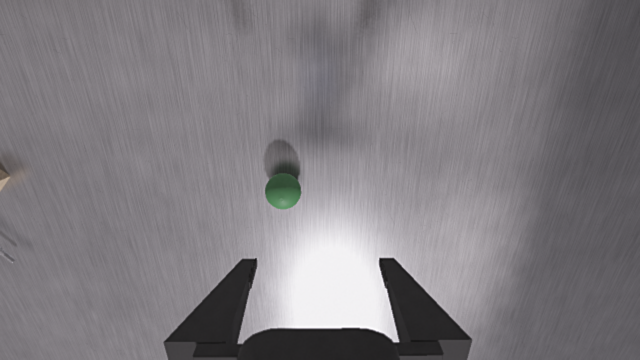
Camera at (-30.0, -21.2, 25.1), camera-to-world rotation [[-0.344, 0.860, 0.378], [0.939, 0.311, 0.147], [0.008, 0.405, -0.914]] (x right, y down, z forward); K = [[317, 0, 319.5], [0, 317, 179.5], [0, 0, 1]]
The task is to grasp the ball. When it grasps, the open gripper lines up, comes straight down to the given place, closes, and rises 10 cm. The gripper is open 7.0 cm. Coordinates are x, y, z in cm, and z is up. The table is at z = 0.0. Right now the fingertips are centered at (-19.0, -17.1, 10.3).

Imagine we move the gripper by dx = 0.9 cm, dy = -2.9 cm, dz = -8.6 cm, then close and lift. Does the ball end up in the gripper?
Yes.
